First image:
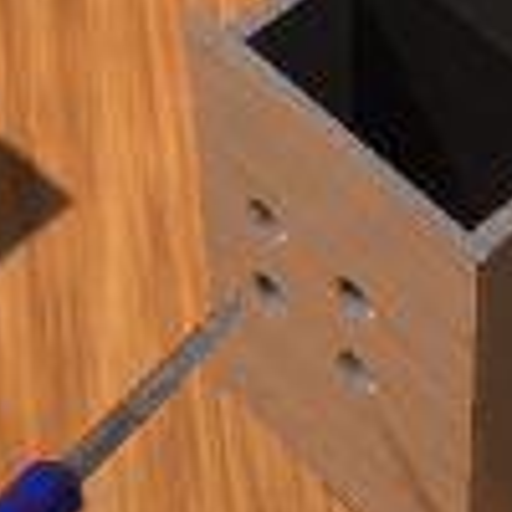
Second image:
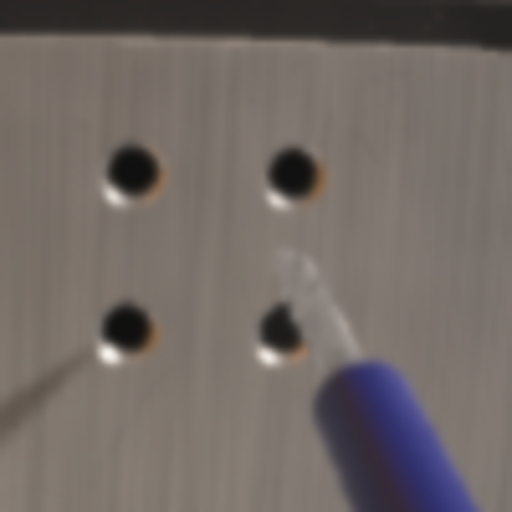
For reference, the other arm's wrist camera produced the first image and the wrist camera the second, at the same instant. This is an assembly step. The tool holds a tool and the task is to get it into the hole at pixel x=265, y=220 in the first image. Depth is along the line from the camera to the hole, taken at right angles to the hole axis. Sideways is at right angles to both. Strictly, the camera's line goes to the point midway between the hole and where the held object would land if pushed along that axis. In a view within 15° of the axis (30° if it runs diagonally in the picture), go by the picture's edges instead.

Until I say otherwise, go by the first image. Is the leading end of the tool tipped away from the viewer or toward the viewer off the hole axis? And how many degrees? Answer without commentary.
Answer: 4° away
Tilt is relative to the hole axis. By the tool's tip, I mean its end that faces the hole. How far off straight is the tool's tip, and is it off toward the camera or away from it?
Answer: 4°, away from the camera
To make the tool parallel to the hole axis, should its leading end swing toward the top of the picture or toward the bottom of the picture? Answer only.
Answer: down
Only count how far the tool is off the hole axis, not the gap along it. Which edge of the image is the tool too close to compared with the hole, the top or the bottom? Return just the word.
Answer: bottom
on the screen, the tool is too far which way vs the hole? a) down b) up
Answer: a
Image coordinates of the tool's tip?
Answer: (240, 299)
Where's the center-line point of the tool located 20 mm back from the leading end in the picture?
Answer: (120, 421)
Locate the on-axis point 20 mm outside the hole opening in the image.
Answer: (128, 323)
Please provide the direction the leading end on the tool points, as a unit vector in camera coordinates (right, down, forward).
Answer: [0.59, -0.60, 0.53]
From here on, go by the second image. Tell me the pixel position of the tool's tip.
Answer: (281, 247)
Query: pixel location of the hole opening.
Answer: (295, 176)
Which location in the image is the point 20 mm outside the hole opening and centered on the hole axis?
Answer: (349, 228)
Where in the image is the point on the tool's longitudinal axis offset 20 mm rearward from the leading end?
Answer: (332, 347)
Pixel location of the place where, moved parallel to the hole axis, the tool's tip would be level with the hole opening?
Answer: (263, 226)
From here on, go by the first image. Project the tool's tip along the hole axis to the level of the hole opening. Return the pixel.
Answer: (293, 258)
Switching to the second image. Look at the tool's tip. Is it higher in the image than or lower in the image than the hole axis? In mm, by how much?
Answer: 4.6 mm lower
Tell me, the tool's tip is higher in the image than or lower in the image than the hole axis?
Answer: lower
